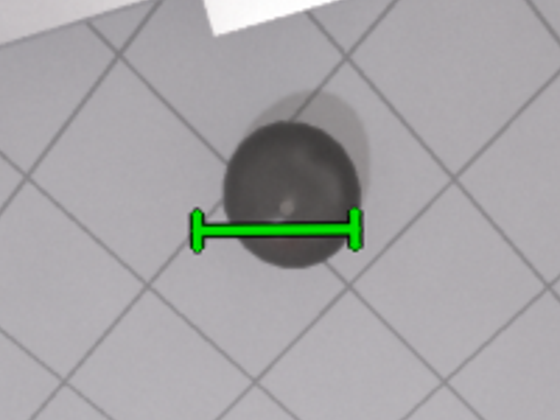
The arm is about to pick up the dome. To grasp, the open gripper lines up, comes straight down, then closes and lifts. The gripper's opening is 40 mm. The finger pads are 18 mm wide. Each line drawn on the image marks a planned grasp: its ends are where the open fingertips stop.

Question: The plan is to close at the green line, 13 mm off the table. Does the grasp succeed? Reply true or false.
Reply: false
